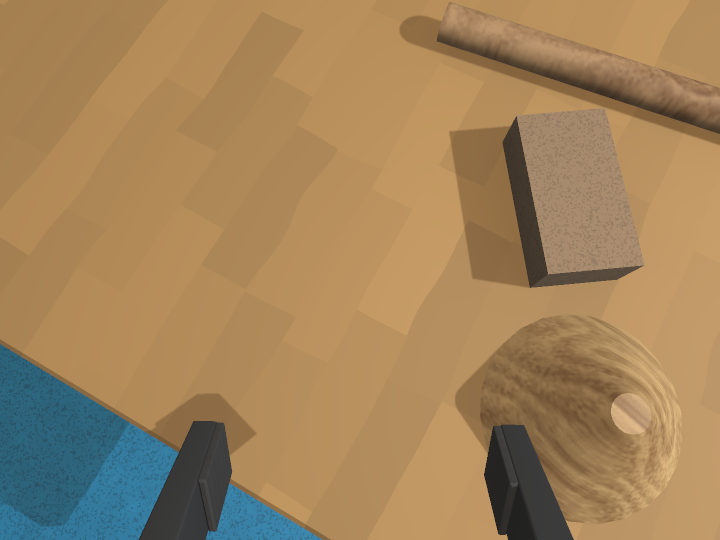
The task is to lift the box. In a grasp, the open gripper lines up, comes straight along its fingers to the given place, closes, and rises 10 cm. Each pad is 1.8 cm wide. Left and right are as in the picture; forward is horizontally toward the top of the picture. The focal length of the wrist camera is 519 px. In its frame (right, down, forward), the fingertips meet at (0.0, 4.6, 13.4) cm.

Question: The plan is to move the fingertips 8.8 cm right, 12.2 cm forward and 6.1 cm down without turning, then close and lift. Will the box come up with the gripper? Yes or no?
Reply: Yes
